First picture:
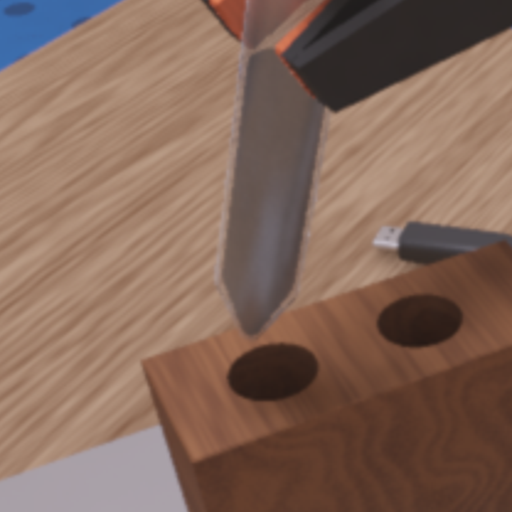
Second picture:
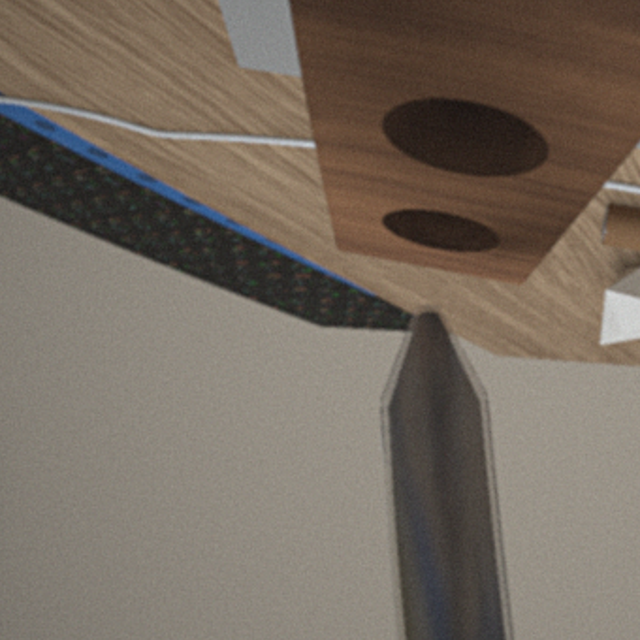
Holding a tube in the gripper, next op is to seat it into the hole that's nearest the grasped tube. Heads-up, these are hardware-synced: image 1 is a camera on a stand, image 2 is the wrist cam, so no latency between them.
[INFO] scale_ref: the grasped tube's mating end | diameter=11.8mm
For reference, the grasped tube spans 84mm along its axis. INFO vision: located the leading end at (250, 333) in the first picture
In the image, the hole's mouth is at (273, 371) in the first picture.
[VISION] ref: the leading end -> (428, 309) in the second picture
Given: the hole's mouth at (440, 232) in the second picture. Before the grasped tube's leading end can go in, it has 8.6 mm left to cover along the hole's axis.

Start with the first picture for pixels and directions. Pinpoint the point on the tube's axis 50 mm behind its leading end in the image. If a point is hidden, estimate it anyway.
(292, 48)
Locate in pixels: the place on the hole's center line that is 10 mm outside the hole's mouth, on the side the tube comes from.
(261, 320)
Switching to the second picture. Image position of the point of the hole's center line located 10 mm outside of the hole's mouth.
(424, 317)
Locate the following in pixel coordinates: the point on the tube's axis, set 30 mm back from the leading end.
(449, 581)
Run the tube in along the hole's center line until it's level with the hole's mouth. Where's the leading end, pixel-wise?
(441, 237)
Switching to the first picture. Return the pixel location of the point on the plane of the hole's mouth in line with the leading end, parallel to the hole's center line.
(260, 377)
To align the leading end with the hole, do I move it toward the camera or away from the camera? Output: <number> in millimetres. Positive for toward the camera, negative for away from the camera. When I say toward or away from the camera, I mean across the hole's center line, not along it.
-0.7
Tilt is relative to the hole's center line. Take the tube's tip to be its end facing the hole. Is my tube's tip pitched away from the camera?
Yes.
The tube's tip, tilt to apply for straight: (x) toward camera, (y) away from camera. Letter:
x
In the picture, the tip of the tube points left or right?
left
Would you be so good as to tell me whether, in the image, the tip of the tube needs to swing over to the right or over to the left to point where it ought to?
It needs to swing 14° over to the right.
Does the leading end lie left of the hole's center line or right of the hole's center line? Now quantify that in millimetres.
Left, 2.0 mm
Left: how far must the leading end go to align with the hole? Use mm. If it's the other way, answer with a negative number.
-2.0
